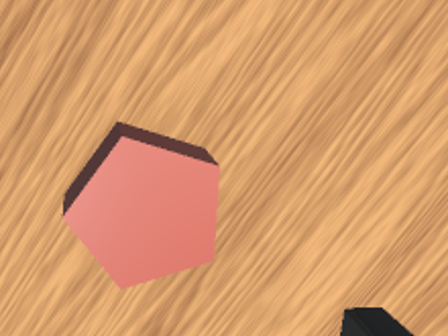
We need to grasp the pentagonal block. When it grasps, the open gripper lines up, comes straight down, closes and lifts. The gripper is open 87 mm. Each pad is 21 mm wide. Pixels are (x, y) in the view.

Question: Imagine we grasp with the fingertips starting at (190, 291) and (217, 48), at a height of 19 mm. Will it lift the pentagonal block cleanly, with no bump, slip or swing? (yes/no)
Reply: yes
